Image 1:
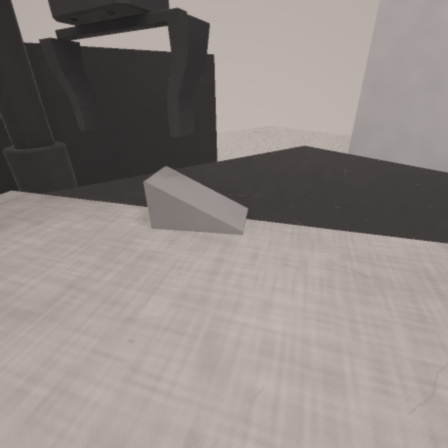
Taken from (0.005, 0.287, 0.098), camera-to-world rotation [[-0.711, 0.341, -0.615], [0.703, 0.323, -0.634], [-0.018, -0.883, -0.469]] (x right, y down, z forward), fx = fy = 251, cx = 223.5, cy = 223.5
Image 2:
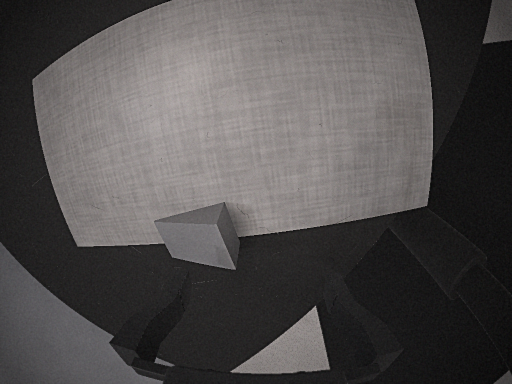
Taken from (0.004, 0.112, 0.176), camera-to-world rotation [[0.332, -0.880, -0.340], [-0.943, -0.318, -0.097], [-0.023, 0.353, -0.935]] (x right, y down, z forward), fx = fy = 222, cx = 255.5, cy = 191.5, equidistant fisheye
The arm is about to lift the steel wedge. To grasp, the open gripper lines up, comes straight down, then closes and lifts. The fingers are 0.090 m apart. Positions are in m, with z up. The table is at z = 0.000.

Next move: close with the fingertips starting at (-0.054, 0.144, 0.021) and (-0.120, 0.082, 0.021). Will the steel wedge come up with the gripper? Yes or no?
Yes
